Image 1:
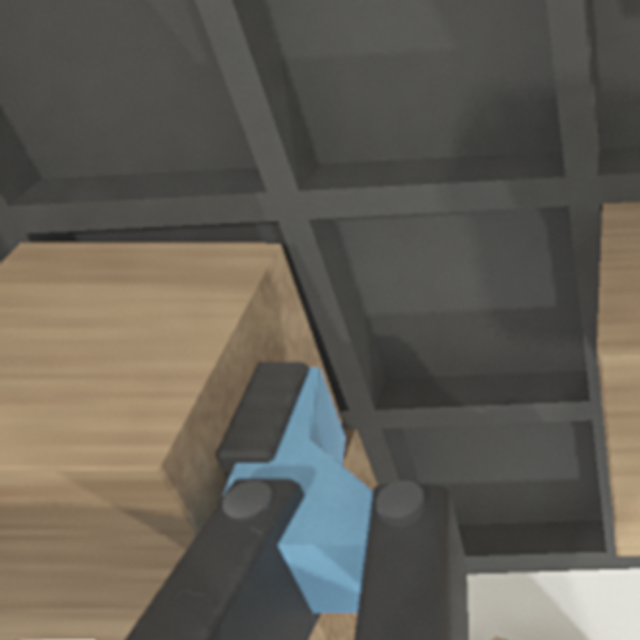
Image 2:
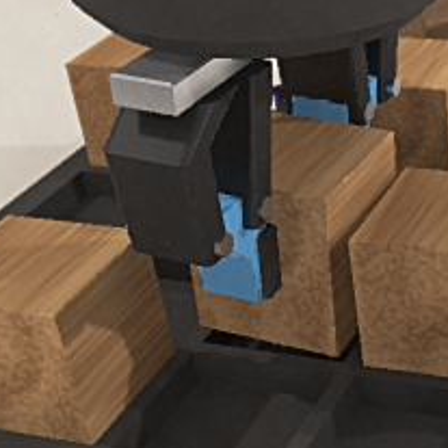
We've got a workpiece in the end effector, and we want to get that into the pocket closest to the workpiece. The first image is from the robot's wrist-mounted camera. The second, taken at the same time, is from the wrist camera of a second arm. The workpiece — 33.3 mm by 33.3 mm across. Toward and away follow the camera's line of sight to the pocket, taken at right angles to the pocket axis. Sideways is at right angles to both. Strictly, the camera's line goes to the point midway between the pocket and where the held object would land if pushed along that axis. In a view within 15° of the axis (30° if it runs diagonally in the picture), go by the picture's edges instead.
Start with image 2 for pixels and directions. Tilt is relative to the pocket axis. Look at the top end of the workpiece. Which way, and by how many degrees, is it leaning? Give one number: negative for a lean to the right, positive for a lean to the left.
-3°

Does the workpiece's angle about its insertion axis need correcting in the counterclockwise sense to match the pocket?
Yes.

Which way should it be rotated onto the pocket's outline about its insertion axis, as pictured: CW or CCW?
CCW

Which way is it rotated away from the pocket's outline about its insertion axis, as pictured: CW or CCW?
CW

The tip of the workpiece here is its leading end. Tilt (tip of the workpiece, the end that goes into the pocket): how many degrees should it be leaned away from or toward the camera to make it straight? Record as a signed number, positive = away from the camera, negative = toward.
-2°
